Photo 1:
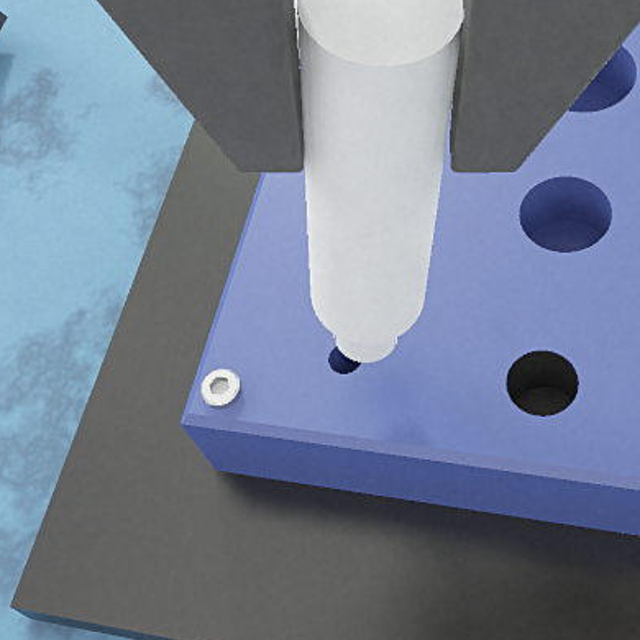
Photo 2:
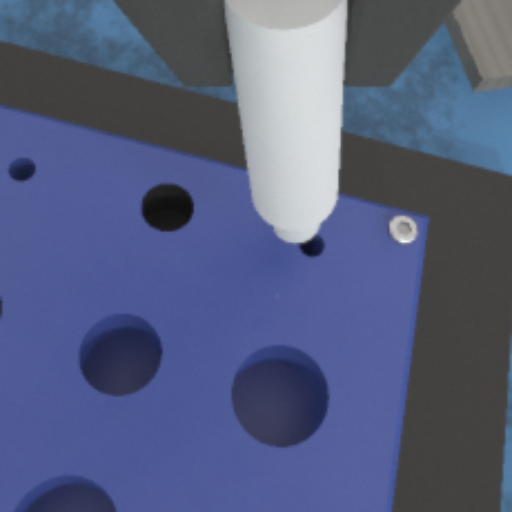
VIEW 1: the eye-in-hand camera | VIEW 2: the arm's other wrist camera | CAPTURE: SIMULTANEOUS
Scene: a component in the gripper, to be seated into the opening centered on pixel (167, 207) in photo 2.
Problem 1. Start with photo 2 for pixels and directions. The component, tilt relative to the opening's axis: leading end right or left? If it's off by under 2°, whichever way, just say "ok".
right
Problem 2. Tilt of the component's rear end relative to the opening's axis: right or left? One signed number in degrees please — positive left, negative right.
10.7
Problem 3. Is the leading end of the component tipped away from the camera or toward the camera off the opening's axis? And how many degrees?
0.1° toward
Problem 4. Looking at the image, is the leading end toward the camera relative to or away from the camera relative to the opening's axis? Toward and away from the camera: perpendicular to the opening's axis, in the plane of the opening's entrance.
toward
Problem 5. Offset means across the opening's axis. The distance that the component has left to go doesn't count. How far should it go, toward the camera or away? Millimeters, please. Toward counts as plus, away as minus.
-0.8 mm
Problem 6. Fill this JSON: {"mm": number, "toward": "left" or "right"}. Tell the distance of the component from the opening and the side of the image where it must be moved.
{"mm": 24.6, "toward": "left"}
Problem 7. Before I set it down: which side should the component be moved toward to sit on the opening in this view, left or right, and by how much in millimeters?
Left, 24.6 millimeters
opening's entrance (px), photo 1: [542, 382]
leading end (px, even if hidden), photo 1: [365, 334]
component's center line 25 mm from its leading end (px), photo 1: [370, 243]
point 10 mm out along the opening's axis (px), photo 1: [540, 350]
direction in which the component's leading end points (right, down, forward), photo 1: [-0.03, 0.54, 0.84]
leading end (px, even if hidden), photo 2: [296, 221]
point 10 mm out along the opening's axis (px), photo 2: [169, 185]
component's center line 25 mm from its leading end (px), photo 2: [292, 156]
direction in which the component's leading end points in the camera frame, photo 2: [0.03, 0.53, 0.85]
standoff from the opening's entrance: 8.7 mm
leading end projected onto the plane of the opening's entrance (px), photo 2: [288, 238]
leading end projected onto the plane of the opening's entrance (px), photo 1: [375, 361]
